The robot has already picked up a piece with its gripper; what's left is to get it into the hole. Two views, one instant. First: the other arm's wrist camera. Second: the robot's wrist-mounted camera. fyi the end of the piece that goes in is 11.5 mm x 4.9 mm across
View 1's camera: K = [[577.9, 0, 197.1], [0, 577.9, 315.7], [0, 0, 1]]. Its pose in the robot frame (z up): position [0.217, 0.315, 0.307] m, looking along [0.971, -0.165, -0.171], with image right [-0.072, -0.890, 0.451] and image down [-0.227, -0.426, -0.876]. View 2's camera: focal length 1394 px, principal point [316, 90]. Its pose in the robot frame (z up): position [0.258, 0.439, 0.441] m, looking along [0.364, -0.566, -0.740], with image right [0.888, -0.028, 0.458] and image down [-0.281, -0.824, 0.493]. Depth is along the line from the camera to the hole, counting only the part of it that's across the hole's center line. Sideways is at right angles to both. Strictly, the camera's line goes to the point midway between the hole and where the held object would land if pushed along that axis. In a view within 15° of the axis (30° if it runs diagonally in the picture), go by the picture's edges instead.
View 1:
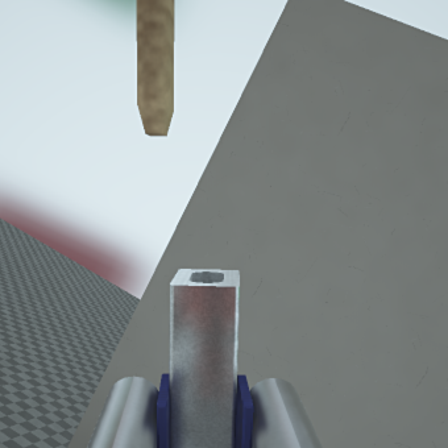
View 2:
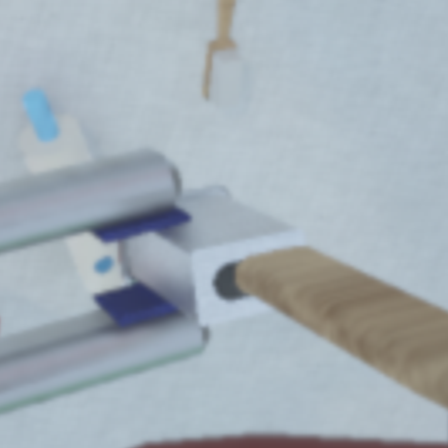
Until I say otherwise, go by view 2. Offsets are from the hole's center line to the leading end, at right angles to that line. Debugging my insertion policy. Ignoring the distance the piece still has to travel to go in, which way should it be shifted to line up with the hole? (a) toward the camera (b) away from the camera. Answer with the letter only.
b
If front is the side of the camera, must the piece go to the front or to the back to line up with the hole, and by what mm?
To the back, 9.9 mm.
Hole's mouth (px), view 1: [207, 277]
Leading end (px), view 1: [156, 134]
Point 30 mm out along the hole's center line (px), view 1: [210, 97]
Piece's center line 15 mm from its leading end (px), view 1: [156, 31]
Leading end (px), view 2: [265, 262]
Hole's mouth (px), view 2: [252, 277]
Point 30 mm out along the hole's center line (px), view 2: [335, 323]
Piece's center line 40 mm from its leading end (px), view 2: [404, 336]
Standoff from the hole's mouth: 23.5 mm
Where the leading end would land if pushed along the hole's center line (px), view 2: [207, 231]
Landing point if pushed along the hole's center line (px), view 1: [156, 281]
